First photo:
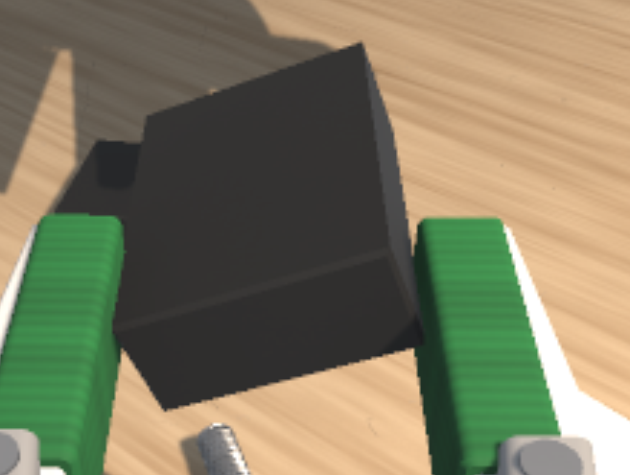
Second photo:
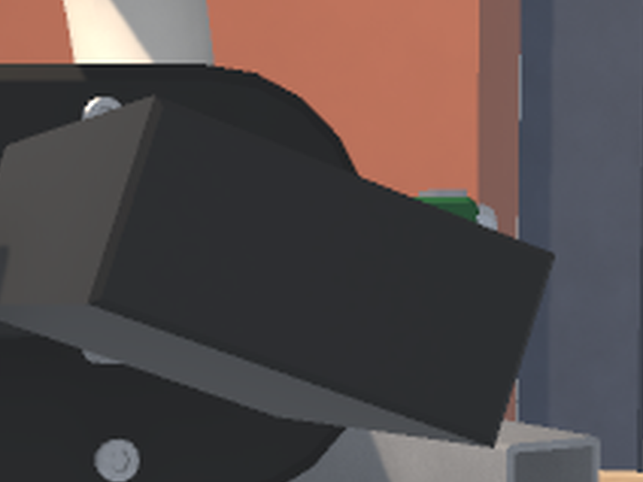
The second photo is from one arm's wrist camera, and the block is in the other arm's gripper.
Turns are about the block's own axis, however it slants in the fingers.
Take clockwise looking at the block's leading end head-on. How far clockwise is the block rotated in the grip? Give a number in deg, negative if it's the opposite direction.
+21
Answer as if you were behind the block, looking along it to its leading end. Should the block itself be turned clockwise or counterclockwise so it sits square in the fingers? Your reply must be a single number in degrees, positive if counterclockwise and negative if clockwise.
-21
